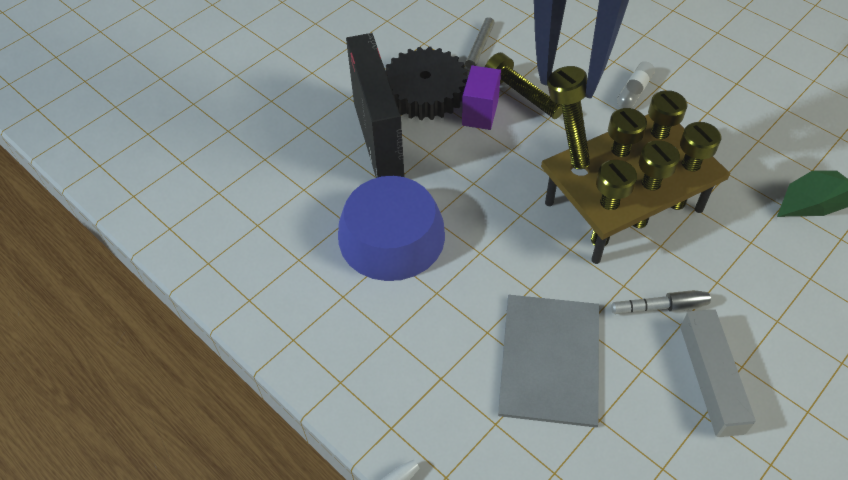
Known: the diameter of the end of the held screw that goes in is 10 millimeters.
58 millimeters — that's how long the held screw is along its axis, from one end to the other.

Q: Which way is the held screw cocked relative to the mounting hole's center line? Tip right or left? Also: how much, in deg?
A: 15° right
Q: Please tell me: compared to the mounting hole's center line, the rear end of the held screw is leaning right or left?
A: left
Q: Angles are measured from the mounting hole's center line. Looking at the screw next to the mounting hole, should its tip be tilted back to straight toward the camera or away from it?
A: Its tip should be tilted back away from the camera.
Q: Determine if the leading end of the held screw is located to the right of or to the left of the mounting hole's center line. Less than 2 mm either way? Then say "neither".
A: neither
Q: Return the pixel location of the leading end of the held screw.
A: [580, 163]
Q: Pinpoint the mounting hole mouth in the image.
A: [580, 168]
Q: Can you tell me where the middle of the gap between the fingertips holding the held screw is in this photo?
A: [567, 89]
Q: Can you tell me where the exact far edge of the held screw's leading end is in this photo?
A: [582, 157]
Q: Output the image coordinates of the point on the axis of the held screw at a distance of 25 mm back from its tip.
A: [575, 128]
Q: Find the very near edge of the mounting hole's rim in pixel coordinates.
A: [578, 175]
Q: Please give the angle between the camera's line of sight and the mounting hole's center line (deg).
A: 42
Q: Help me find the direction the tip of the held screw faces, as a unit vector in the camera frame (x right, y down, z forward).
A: [0.26, 0.65, 0.71]
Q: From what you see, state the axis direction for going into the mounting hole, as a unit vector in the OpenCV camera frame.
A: [0.02, 0.59, 0.81]
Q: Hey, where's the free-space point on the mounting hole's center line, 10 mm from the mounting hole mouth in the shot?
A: [582, 155]
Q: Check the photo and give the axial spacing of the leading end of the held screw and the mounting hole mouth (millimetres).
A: 5.2
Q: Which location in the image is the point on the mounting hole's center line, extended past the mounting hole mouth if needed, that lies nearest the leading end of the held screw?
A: [581, 162]
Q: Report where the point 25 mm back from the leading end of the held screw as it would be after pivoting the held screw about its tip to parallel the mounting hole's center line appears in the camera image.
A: [587, 130]
